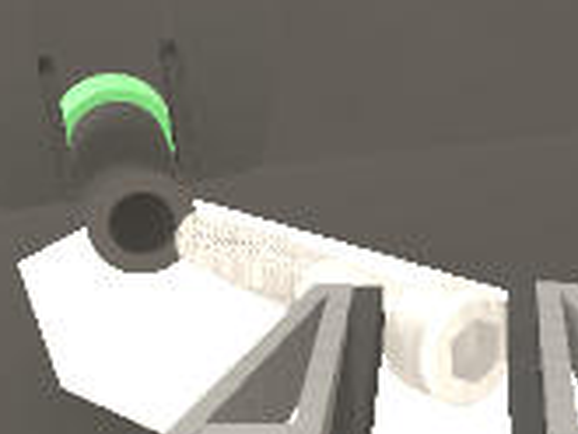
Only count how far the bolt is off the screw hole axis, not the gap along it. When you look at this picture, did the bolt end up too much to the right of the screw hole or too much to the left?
right

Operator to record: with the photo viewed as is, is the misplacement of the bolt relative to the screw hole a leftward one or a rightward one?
Rightward

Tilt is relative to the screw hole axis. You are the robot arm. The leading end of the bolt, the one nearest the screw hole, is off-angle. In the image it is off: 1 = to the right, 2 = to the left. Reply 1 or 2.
2

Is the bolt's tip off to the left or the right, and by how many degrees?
The left, 21.9°
